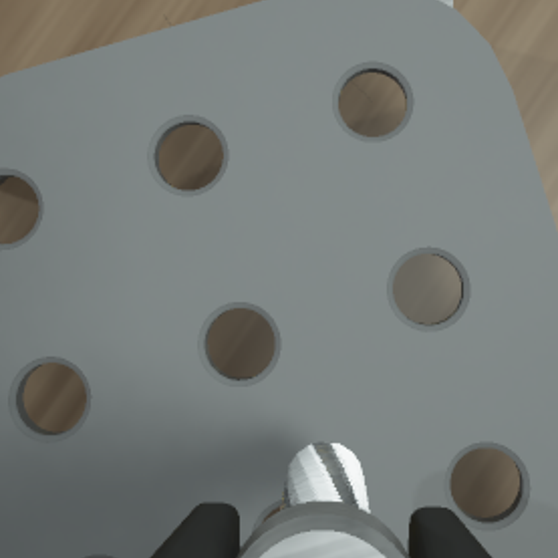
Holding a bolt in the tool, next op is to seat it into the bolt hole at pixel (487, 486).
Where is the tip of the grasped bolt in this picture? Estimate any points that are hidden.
(324, 480)
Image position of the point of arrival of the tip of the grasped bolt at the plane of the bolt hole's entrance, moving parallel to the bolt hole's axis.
(328, 458)
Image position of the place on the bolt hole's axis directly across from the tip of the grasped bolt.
(501, 511)
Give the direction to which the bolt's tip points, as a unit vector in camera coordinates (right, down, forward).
[0.01, 0.15, 0.99]
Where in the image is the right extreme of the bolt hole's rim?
(523, 486)
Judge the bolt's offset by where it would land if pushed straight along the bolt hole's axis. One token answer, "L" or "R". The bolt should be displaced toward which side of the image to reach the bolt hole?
R
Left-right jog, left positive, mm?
-17.9 mm
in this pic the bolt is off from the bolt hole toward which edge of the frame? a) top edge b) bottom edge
a
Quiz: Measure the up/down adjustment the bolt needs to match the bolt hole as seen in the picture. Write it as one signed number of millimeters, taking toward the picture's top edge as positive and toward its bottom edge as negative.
-2.9 mm
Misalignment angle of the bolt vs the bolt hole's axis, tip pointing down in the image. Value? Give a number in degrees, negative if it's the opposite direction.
0
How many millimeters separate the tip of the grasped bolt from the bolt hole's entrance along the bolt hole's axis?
Unclear from nearly end-on: roughly 7 to 23 mm. A side view would help.
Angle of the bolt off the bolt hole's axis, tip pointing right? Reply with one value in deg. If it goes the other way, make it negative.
-1
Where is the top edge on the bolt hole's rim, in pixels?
(486, 448)
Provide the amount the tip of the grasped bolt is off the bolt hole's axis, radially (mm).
18.2 mm
